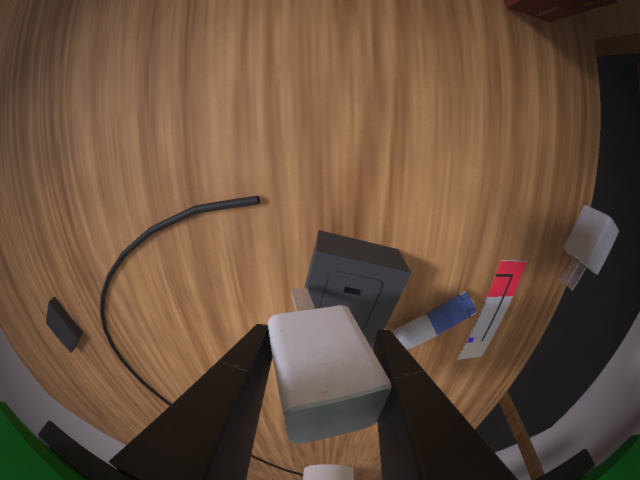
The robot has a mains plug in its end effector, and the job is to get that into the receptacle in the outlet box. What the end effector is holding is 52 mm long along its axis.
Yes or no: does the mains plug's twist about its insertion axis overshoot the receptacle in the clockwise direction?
No

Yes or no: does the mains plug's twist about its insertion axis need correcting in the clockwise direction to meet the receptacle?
Yes

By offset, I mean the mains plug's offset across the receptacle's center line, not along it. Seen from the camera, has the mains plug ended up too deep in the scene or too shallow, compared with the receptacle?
Too shallow

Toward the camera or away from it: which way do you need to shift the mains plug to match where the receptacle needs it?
Away

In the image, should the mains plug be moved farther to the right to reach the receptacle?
Yes

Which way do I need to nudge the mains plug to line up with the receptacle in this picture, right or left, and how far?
Right, 20.3 mm

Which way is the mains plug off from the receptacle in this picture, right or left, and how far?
Left, 20.3 mm

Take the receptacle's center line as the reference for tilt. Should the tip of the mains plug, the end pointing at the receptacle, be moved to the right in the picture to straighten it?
Yes

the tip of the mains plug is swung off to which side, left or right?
left
